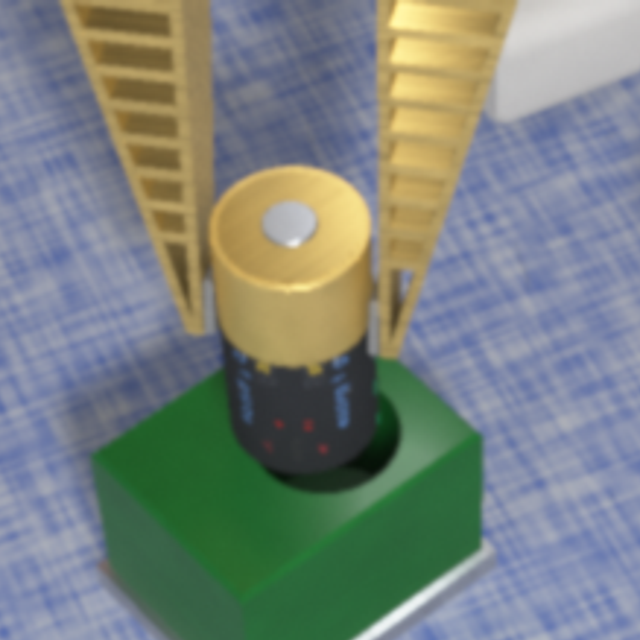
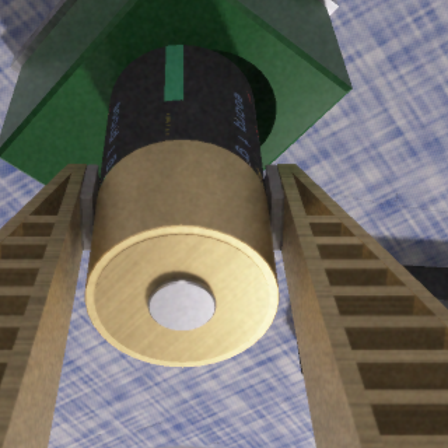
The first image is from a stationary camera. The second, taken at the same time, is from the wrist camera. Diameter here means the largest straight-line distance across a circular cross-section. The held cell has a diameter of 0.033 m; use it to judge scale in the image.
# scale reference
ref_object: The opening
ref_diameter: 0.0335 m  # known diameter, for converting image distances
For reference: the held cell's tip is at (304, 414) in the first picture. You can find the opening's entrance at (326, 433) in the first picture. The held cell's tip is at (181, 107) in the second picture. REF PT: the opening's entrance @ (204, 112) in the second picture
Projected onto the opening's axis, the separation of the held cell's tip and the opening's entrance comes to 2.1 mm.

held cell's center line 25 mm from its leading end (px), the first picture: (298, 341)
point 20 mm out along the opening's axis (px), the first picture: (322, 375)
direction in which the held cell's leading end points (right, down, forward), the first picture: [0.04, 0.51, 0.86]
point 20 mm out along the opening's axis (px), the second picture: (206, 163)
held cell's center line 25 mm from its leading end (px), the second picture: (181, 173)
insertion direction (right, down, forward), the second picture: [0.00, -0.52, 0.86]
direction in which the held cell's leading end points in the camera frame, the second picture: [0.00, -0.52, 0.86]
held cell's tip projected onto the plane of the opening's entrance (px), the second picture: (181, 102)
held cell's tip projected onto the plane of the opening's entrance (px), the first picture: (304, 420)
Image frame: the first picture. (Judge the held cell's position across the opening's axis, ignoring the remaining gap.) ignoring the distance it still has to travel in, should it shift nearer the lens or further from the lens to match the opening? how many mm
nearer the lens, 3.9 mm
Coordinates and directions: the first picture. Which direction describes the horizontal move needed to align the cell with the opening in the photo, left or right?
Right
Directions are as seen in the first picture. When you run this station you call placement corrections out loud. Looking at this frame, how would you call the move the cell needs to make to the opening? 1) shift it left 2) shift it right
2
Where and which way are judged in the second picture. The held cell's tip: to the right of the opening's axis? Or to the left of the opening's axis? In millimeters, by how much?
5.2 mm left
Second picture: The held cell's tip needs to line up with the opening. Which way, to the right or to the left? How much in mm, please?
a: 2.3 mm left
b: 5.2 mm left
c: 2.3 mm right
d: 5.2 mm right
d
